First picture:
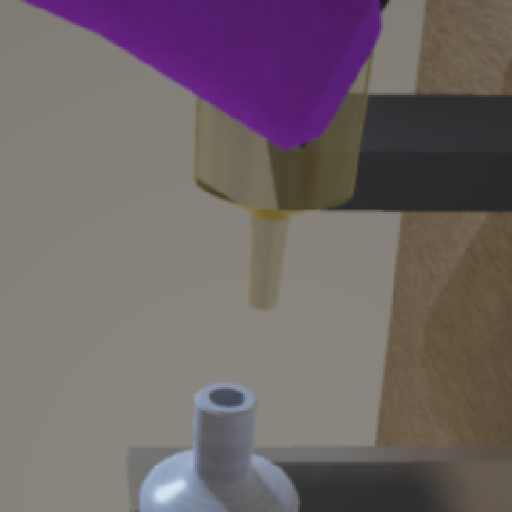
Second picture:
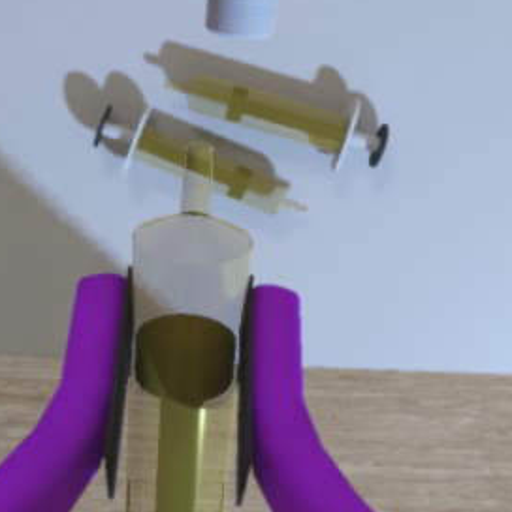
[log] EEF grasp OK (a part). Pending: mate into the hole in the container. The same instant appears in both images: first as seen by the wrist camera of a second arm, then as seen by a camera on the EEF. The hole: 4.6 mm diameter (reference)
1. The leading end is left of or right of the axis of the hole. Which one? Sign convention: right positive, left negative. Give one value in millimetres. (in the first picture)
3.2
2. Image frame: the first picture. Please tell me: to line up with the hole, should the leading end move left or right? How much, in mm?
Left, 3.2 mm
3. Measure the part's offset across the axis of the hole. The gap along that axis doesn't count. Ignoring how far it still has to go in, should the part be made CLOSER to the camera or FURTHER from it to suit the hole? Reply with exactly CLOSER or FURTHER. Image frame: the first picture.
FURTHER
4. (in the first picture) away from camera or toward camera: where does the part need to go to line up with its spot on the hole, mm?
away from camera, 3.5 mm
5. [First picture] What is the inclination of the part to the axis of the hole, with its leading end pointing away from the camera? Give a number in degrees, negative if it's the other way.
0
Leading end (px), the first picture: (262,303)
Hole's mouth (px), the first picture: (227,397)
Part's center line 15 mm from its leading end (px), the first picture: (275,158)
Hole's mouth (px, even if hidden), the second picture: (239,32)
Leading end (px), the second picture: (199,144)
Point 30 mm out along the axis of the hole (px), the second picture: (218,272)
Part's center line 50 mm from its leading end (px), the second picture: (178,461)
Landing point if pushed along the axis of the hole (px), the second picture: (207,25)
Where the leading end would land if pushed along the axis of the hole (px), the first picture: (251,414)
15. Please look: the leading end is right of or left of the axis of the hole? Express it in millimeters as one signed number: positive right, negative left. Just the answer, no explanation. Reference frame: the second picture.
-3.6
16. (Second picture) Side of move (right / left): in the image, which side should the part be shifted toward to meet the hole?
Right
